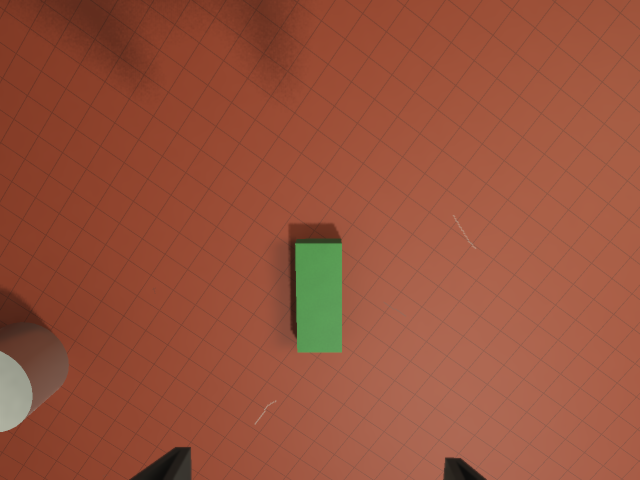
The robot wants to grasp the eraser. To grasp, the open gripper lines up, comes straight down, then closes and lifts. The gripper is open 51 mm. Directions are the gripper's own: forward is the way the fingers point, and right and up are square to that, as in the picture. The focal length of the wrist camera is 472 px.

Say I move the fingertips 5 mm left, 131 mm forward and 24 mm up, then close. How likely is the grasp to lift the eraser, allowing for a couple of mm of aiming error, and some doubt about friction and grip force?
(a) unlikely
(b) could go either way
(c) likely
b

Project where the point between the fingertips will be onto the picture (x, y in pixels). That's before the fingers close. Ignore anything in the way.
(313, 237)

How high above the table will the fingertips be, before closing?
5 mm

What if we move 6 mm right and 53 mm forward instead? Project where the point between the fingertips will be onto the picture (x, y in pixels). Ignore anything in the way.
(340, 358)

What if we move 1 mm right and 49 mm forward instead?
(325, 363)

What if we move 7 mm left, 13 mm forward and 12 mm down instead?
(289, 479)

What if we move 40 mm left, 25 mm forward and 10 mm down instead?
(161, 436)
